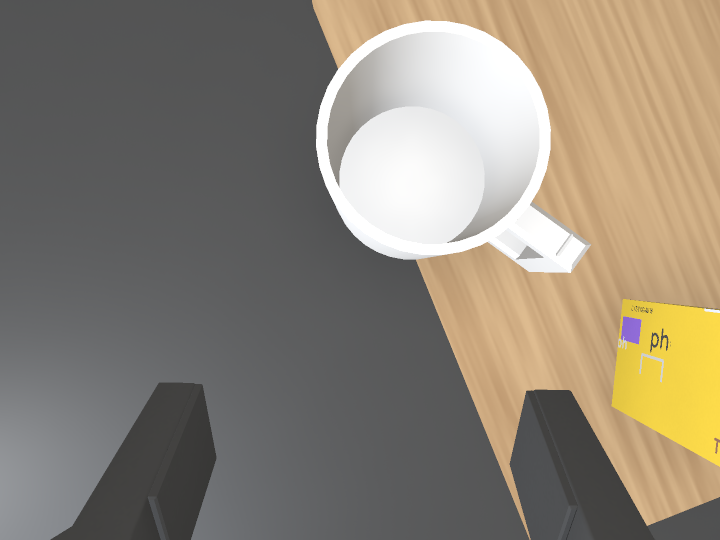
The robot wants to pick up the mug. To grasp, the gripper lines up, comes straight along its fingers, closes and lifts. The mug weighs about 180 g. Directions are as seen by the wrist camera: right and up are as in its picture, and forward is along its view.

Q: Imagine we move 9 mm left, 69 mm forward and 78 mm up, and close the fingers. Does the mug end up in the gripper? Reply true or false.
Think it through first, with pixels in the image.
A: Open fingertips: [240, 138] and [428, 141]
Their height above the table: 64 mm
Way in: clear.
The fingers overlap it by 23 mm from their tips.
Width at the pads: 8 mm
Once gripped, the pads press on it about 15° from head-on.
Weight: about 180 g
Center of mass: [430, 175]
The pads can hold that.
Answer: true
